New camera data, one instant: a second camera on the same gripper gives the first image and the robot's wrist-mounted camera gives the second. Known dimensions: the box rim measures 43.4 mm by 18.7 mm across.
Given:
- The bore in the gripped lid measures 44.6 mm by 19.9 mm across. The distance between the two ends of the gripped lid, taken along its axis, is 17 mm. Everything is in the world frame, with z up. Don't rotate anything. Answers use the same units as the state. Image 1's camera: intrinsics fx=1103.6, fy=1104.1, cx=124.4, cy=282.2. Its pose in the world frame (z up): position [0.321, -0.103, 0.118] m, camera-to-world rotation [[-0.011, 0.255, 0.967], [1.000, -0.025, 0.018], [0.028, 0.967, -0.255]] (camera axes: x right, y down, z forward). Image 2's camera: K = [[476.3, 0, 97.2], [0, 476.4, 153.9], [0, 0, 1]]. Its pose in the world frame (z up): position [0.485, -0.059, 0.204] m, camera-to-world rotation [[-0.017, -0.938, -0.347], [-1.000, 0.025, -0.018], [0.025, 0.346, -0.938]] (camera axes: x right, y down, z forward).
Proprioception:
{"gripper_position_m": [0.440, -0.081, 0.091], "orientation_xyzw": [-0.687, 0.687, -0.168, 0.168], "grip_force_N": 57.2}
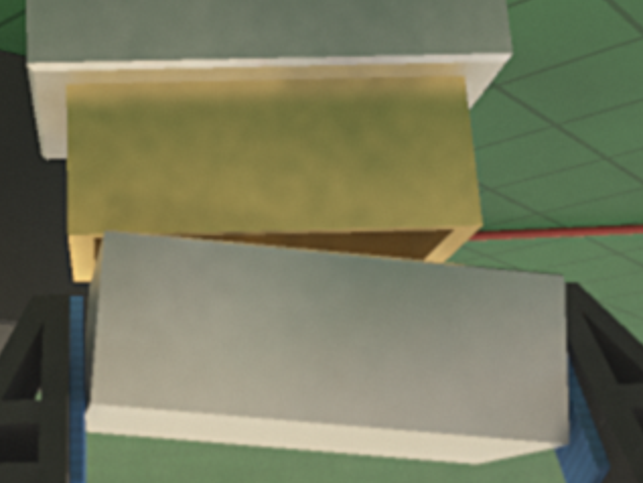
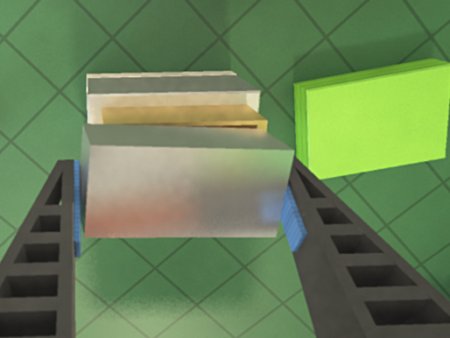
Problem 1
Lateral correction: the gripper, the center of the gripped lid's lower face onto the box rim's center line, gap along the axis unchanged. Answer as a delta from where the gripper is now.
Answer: [0.002, -0.005, 0.000]
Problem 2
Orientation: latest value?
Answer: [-0.687, 0.687, -0.168, 0.168]
